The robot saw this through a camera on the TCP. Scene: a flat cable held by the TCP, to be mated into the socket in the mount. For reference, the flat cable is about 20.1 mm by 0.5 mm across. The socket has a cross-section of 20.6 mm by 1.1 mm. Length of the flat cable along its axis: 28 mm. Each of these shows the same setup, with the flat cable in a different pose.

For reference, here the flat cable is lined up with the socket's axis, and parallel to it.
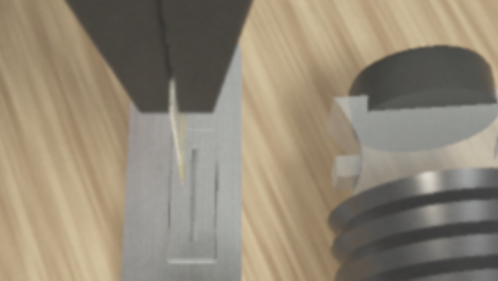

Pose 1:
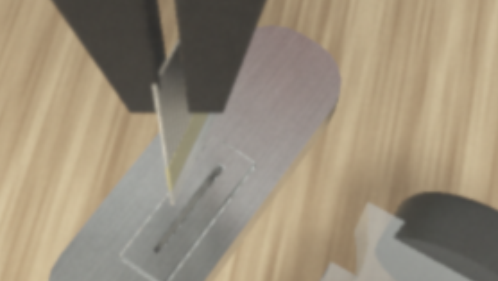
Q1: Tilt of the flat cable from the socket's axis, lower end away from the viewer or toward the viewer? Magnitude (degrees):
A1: toward, 16 deg
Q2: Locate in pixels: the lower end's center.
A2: (193, 159)

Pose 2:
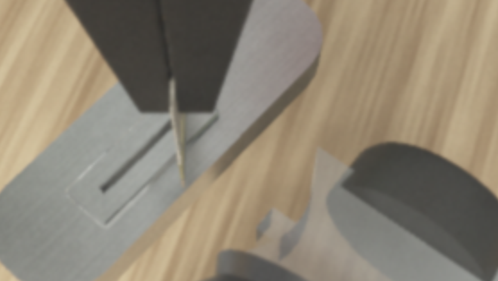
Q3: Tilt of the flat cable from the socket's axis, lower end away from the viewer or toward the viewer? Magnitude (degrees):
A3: away, 3 deg
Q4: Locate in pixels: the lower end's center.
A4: (185, 133)

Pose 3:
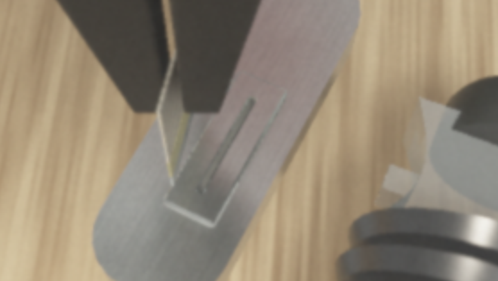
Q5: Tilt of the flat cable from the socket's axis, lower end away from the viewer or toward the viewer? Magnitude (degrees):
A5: away, 2 deg
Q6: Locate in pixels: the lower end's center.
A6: (186, 133)

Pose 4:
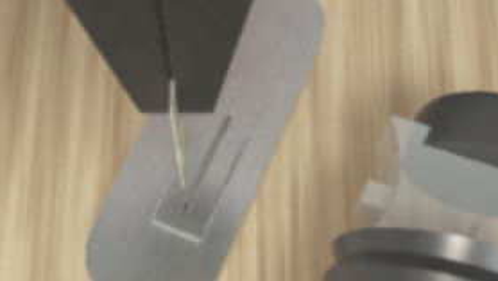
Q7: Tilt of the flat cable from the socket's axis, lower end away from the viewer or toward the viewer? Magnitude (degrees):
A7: toward, 1 deg
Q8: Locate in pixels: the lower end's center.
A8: (185, 133)

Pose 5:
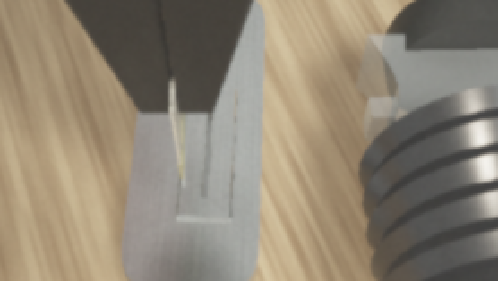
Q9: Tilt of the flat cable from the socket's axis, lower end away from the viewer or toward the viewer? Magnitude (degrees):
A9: away, 9 deg
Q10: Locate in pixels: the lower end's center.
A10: (185, 133)

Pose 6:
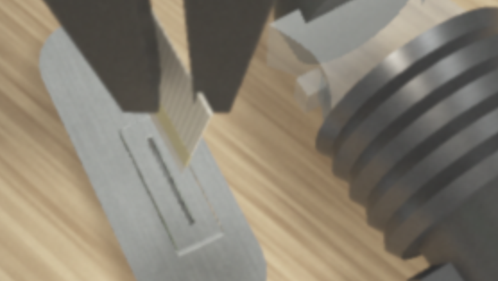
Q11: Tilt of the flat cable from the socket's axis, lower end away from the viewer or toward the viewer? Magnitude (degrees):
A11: away, 8 deg
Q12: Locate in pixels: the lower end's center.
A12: (155, 124)

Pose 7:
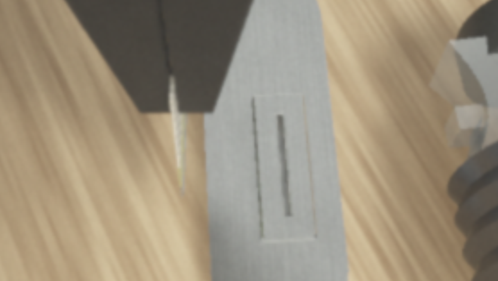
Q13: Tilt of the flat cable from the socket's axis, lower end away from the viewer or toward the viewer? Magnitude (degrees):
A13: toward, 6 deg
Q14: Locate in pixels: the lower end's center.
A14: (184, 147)
